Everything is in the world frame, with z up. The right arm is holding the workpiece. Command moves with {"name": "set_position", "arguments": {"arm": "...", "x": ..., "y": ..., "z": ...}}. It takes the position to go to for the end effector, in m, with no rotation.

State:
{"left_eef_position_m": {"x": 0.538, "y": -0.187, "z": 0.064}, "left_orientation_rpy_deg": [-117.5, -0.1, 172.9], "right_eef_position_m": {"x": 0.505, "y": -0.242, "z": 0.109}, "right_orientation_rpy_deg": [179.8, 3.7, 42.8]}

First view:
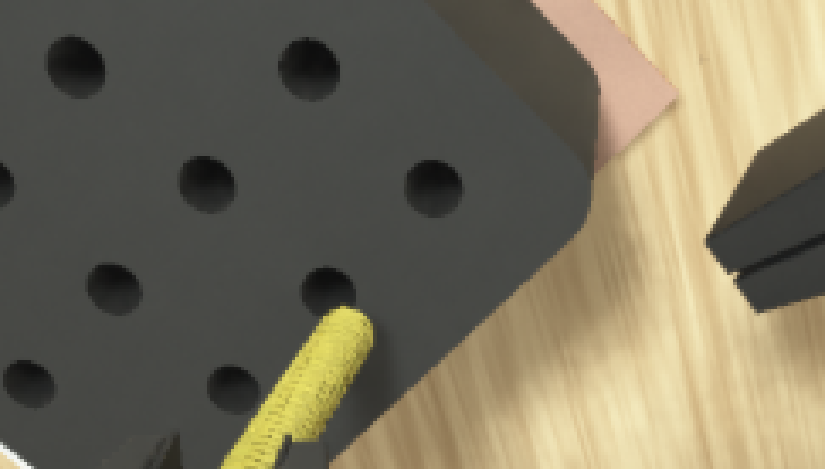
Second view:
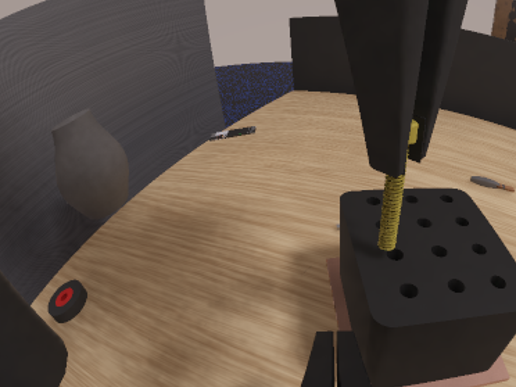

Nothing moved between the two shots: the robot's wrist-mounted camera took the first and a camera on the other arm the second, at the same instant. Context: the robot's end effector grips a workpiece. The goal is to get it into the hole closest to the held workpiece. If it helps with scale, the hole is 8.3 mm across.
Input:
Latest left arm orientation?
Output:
[-117.5, -0.1, 172.9]
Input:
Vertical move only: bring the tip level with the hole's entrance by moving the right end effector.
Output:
{"name": "set_position", "arguments": {"arm": "right", "x": 0.505, "y": -0.242, "z": 0.103}}
